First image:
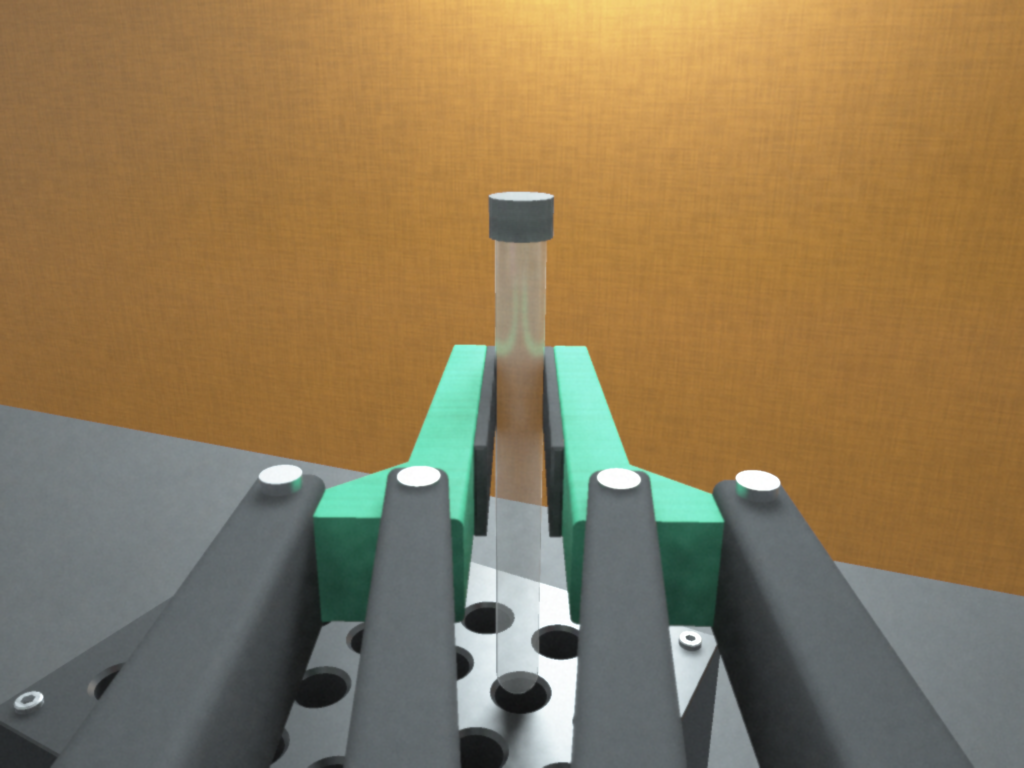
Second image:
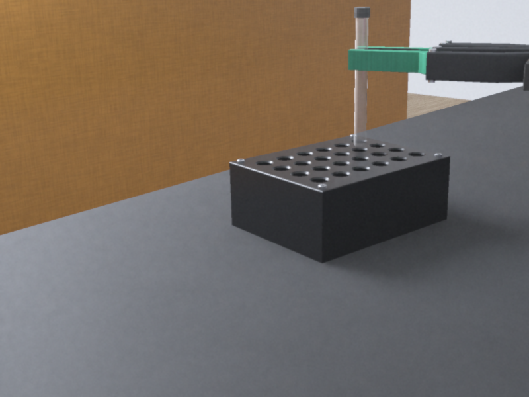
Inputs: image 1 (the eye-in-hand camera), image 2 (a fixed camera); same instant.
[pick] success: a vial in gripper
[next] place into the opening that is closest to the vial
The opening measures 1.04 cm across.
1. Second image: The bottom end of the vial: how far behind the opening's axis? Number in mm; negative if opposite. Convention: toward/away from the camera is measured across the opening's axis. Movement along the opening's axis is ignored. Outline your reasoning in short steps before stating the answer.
The second image: tip at [360, 148], opening at [359, 149]
The first image: tip at [517, 688], opening at [520, 691]
Let g be the gap along the axis, d the offset away from the second image's camera, and s the offset to the right in the second image
s ≈ 0.1 mm
In the second image it looks 0.9 mm out along the axis: 0.97 g + 0.24 d = 0.9
In the first image it looks -0.8 mm across the axis (right is positive): 0.96 d + 0.29 s = -0.8
Solving: g = 1.1 mm, d = -0.9 mm
So: -0.9
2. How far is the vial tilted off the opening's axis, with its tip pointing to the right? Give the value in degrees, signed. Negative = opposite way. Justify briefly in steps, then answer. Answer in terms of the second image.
Tip at [360, 148]
50 mm back along its center line: [361, 76]
If it were straight, that would be at [361, 76]
The difference has a component of 0.1 px to the left
At about 1.49 px/mm, that's 0.1 / 1.49 = 0.1 mm
Its upper end leans asin(0.1 / 50) = 0° that way
So: 0
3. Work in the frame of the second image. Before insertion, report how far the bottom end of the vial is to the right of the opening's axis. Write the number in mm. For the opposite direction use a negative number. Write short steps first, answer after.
Tip at [360, 148], opening at [359, 149]
Gap along the axis ≈ 1.2 mm
Pushed straight in, it lands at [360, 149]
Its miss has a component of 0.1 px to the right
Scale that way ≈ 1.44 px/mm
Offset = 0.1 / 1.44 = 0.1 mm
So: 0.1
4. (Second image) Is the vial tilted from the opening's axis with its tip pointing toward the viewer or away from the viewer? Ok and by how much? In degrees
0°
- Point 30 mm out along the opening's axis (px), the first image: [522, 560]
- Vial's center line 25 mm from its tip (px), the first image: [518, 578]
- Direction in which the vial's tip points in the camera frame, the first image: [0.00, 0.94, 0.34]
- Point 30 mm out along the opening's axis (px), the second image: [360, 107]
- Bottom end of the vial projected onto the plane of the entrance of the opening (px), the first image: [517, 692]
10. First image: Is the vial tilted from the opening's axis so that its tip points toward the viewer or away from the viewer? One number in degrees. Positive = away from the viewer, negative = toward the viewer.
0
